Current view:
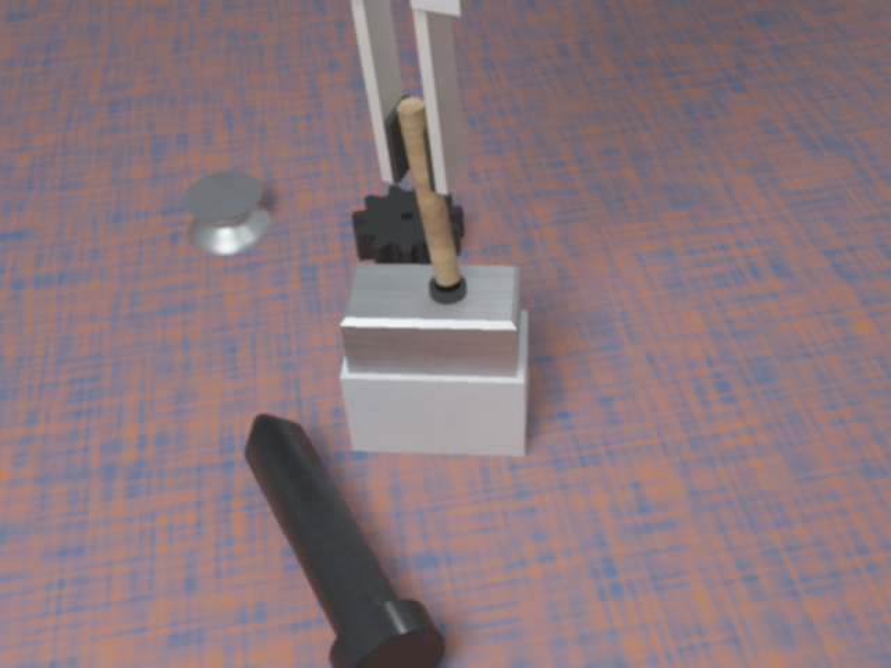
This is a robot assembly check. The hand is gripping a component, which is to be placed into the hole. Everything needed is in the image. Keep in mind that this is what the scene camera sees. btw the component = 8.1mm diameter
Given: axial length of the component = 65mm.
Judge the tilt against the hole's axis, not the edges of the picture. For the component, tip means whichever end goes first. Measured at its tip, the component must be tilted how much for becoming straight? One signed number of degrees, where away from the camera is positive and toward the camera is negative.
+4°
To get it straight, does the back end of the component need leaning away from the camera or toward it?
Toward the camera
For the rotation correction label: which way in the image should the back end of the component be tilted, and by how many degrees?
Right, 7°
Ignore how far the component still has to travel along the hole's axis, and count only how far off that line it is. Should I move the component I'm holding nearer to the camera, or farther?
I should move it nearer.
